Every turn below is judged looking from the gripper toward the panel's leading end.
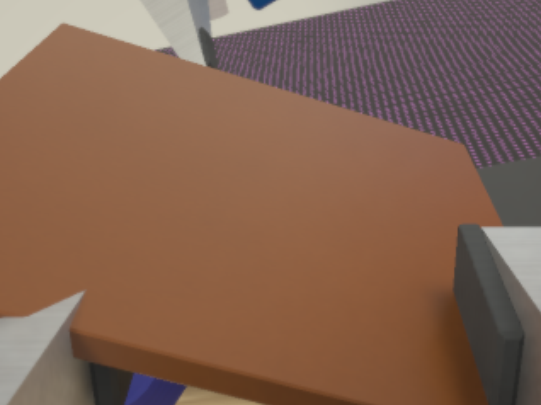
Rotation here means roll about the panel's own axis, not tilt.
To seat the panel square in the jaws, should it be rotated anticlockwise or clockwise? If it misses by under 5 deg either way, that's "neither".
anticlockwise
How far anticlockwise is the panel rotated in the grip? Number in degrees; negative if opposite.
-17.2
